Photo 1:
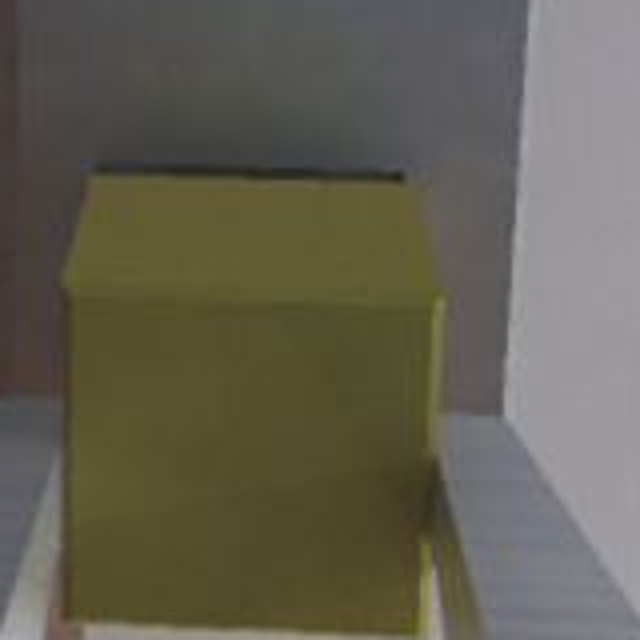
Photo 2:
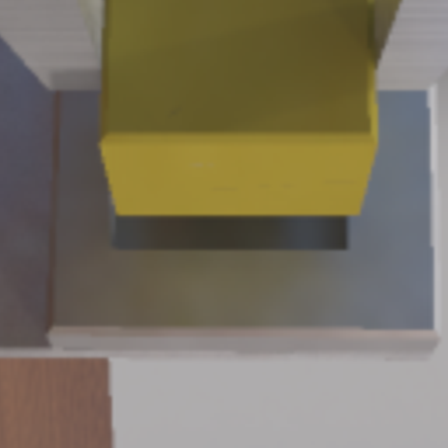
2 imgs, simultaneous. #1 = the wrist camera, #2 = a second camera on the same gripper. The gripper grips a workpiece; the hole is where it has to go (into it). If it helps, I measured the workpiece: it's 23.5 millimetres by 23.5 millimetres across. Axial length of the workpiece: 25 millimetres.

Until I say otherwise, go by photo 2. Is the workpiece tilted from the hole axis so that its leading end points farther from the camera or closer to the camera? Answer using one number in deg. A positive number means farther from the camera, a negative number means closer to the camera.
0.0
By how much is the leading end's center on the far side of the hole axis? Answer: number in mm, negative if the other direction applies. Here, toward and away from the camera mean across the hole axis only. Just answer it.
1
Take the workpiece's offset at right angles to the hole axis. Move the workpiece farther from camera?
No
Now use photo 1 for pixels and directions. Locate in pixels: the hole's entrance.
(240, 315)
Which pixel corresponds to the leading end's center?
(250, 327)
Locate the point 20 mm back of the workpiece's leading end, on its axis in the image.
(247, 437)
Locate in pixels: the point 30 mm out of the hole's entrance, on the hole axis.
(234, 482)
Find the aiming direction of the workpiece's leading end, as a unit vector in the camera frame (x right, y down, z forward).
[0.09, -0.24, 0.97]
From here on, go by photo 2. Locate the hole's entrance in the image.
(230, 136)
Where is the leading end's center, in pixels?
(238, 104)
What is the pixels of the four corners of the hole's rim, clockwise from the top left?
(116, 27), (346, 29), (349, 250), (109, 249)
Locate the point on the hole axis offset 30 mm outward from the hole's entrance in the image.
(229, 30)
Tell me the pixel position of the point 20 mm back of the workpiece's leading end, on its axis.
(238, 31)
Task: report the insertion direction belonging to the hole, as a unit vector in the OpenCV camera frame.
[0.00, 0.26, 0.96]
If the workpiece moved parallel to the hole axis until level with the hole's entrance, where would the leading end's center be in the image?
(237, 123)
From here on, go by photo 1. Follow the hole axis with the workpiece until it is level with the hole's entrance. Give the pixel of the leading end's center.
(250, 298)
